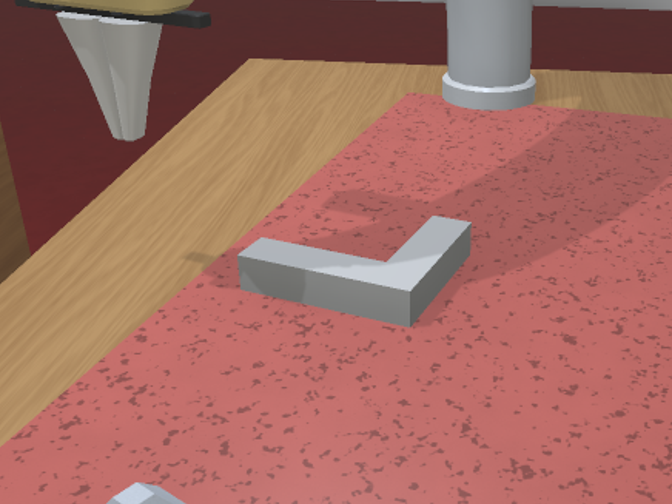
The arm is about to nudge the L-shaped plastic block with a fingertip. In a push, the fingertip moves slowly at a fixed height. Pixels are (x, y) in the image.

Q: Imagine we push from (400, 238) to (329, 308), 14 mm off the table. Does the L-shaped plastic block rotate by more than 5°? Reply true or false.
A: false
